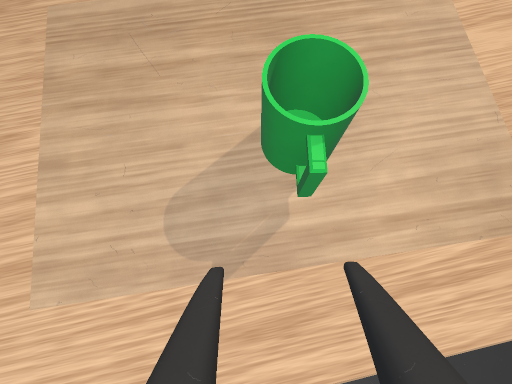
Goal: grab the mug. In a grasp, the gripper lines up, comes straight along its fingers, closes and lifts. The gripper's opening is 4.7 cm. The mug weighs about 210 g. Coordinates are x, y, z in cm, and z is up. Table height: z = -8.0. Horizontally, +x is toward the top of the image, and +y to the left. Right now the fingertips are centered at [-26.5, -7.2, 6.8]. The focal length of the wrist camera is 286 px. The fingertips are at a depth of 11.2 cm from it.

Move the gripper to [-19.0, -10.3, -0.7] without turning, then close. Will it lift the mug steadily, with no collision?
Yes

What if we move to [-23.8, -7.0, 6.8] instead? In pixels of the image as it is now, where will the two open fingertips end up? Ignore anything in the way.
[219, 202] and [331, 198]

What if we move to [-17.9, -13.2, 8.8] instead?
[372, 49] and [488, 45]

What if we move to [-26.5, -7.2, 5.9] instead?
[226, 270] and [337, 266]

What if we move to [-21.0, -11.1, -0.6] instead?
[294, 188] and [362, 186]

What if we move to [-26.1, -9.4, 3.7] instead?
[274, 262] and [368, 258]

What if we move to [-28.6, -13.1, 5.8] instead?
[369, 325] and [485, 321]
